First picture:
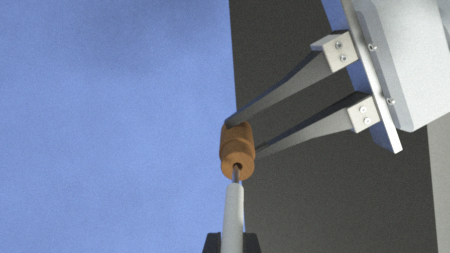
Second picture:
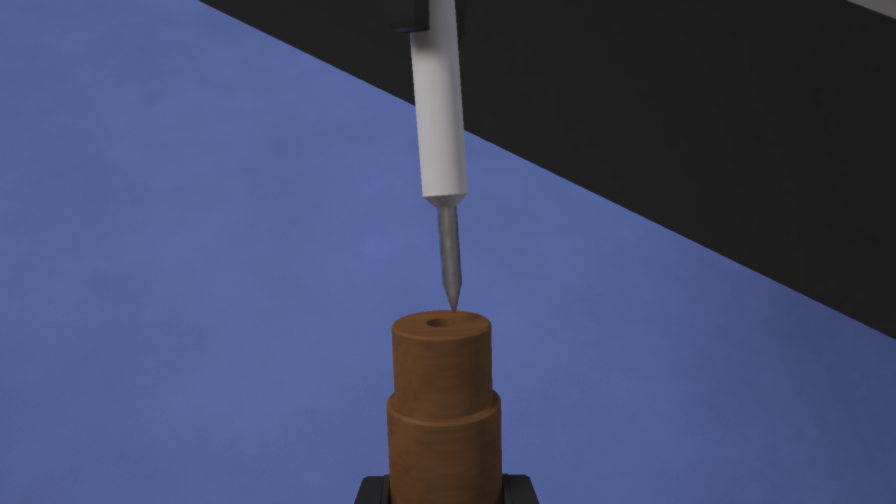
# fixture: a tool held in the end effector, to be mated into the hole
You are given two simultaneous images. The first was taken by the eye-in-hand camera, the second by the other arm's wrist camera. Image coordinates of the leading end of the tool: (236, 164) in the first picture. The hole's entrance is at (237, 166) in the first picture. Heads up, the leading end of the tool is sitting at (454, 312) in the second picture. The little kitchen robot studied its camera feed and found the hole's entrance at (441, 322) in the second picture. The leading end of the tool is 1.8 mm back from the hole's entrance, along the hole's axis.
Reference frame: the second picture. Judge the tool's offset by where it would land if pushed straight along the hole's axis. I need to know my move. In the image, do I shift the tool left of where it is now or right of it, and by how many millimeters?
Left of it, 2.3 mm

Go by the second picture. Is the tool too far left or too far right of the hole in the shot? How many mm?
Right, 2.3 mm

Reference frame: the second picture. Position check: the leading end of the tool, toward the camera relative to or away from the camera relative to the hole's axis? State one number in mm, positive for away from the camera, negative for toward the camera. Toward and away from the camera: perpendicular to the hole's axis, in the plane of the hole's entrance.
-0.4

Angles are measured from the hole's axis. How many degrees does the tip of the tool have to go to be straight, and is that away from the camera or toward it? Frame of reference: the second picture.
4°, away from the camera

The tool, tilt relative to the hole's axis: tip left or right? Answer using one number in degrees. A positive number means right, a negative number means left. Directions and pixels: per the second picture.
3
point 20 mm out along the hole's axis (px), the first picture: (238, 188)
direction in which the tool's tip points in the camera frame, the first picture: [0.06, -0.44, 0.90]
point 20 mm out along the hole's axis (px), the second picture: (437, 207)
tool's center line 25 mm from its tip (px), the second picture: (443, 167)
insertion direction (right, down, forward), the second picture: [0.03, 0.99, 0.17]
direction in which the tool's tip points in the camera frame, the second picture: [0.07, 0.99, 0.10]
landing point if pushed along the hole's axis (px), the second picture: (454, 322)
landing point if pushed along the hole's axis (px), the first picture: (236, 163)

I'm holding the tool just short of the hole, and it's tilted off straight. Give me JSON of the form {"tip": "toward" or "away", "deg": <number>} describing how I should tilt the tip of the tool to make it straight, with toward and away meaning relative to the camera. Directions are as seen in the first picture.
{"tip": "away", "deg": 4}
